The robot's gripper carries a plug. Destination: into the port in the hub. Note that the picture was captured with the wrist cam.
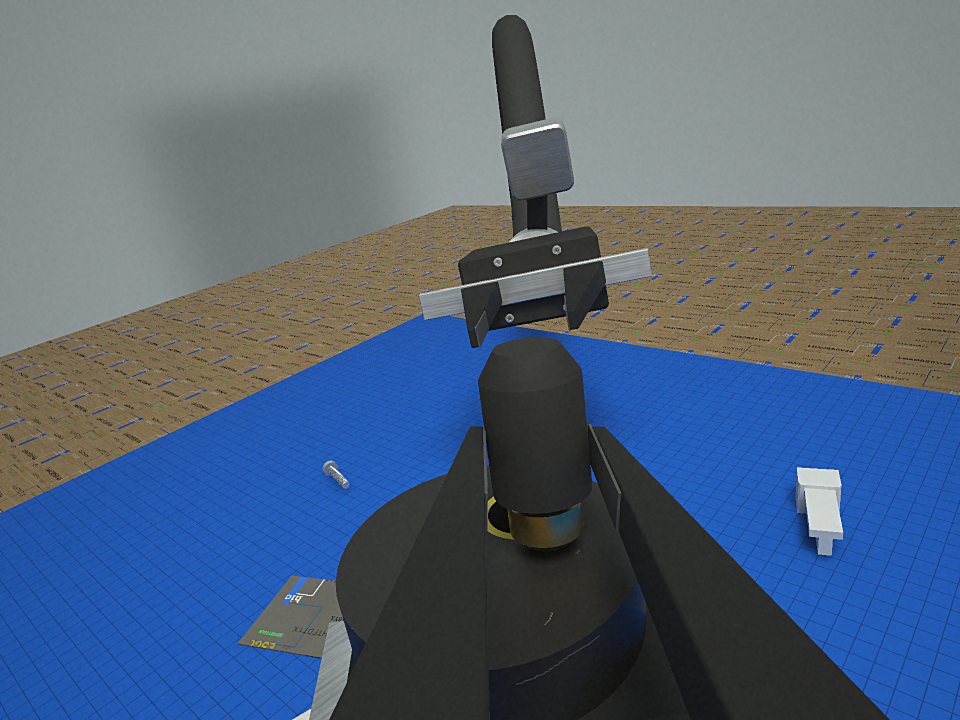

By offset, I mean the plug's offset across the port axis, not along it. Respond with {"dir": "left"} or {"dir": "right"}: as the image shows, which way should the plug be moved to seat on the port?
{"dir": "left"}
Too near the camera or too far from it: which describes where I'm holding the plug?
Too near the camera.
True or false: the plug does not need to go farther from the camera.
False
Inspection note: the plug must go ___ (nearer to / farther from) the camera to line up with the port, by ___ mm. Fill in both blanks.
Farther from, 15 mm
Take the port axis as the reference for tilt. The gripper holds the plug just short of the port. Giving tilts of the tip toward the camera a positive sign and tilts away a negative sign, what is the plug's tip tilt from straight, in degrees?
+7°
